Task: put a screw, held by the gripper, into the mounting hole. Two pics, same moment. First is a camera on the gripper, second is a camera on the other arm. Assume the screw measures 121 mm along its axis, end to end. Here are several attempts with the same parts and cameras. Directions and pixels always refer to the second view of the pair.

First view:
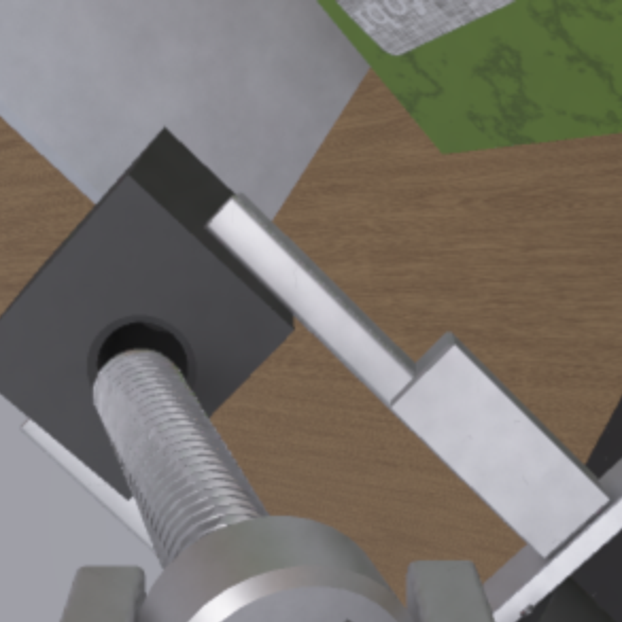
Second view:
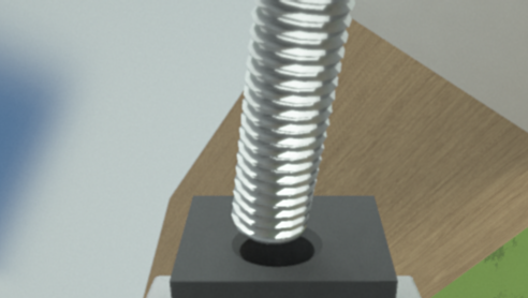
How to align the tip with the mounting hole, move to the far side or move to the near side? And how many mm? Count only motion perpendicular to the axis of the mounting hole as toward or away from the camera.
1.7 mm to the far side

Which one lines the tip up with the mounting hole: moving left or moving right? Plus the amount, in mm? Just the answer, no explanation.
2.0 mm right

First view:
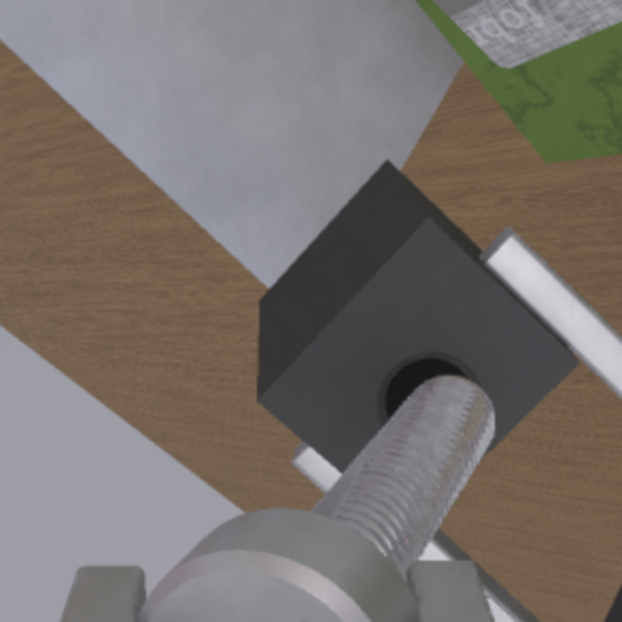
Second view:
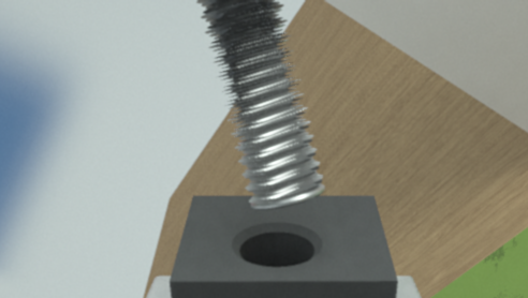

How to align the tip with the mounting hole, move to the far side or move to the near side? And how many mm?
1.5 mm to the far side

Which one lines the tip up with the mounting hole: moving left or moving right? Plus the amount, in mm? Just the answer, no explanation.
3.0 mm left

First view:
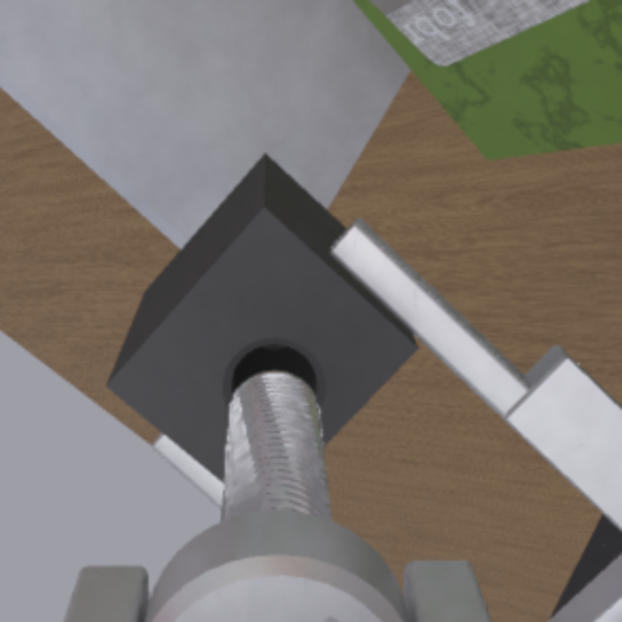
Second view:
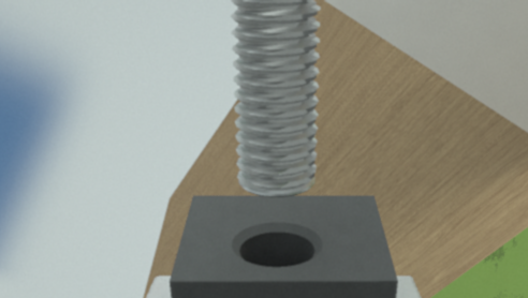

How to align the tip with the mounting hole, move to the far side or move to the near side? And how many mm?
0.1 mm to the far side

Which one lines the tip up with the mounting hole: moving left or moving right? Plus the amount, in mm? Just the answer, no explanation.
0.1 mm left
